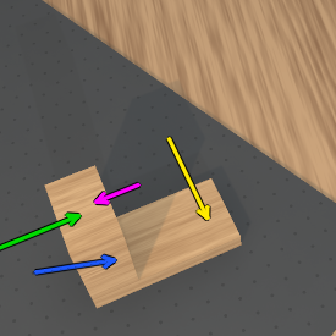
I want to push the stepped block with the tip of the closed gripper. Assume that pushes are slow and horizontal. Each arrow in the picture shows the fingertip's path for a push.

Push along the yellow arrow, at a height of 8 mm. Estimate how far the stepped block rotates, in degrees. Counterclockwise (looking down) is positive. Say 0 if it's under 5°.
-29
